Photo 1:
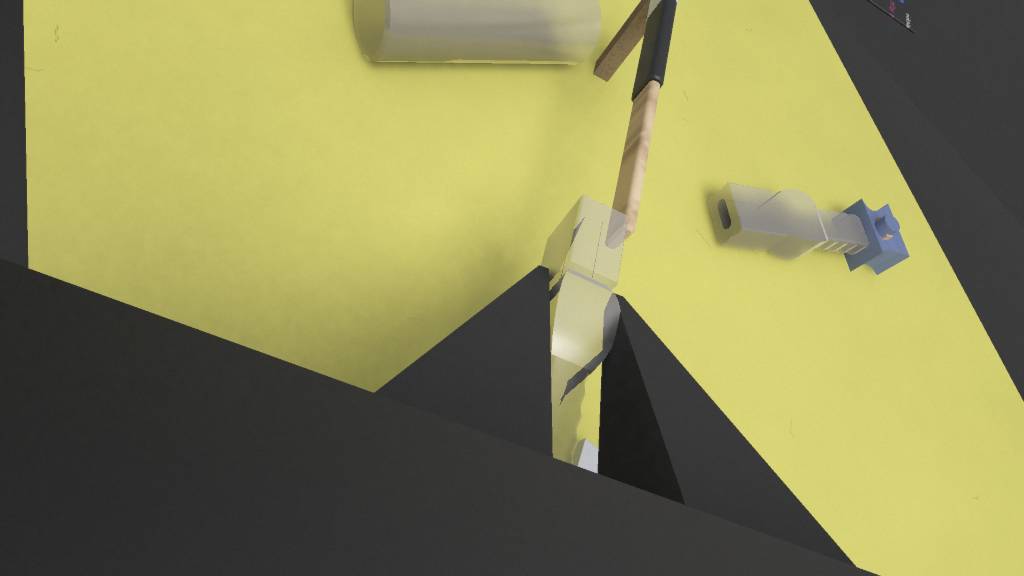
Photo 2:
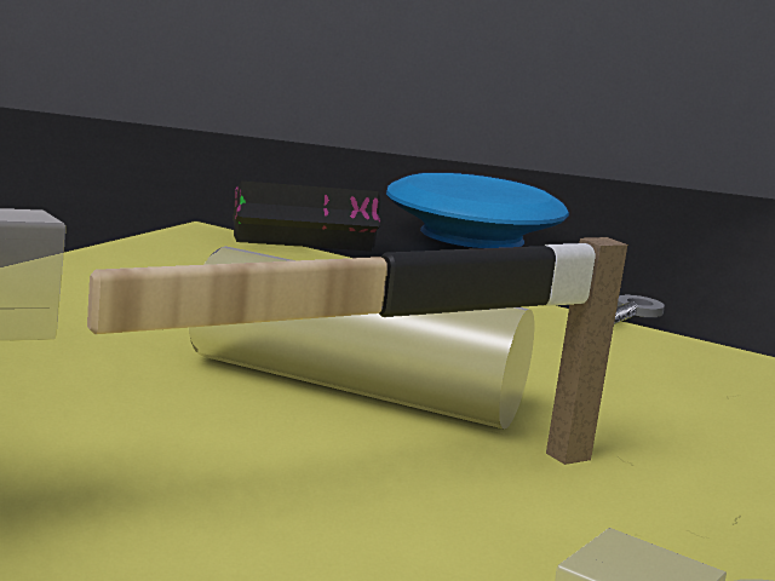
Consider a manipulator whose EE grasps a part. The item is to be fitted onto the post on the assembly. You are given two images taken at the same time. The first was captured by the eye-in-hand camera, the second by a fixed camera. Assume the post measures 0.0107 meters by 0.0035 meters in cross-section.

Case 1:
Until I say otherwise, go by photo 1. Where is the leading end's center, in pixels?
x=586, y=228
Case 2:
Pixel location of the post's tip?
x=619, y=239
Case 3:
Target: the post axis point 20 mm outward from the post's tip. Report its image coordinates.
x=607, y=304
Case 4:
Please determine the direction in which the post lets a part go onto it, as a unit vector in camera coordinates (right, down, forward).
[0.22, -0.80, 0.56]
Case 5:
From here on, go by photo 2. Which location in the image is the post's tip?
x=90, y=302
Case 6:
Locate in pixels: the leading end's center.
x=49, y=274
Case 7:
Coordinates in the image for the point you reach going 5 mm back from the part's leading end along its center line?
x=19, y=273
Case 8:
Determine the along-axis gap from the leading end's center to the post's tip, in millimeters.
3.4 mm
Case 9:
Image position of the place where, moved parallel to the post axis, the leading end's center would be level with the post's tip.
x=70, y=273
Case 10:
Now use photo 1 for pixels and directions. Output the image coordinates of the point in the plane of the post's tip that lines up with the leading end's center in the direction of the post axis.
x=588, y=217
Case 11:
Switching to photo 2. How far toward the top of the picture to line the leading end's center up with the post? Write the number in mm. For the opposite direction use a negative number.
-5.0
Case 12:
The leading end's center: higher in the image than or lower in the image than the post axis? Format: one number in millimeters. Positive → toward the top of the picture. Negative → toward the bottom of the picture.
5.0
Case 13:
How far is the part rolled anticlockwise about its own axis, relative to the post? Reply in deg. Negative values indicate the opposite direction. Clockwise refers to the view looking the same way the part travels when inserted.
2
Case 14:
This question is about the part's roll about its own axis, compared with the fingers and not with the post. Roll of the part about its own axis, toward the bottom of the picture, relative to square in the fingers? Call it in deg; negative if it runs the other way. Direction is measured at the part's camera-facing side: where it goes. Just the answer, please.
9
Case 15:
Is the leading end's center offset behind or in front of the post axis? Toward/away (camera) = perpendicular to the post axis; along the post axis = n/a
behind
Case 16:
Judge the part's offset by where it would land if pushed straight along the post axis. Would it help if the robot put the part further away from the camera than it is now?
No
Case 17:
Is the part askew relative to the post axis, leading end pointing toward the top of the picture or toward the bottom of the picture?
down
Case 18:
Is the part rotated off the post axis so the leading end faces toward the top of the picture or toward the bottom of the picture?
down
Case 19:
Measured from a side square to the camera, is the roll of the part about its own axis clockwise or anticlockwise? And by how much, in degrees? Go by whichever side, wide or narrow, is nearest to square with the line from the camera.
clockwise, 14°
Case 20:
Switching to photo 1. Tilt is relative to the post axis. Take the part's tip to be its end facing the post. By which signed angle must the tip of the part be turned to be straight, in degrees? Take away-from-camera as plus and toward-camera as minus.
-3°
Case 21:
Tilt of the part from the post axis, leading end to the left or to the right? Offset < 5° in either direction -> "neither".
neither
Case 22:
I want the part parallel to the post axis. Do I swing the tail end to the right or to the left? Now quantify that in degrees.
left, 1°
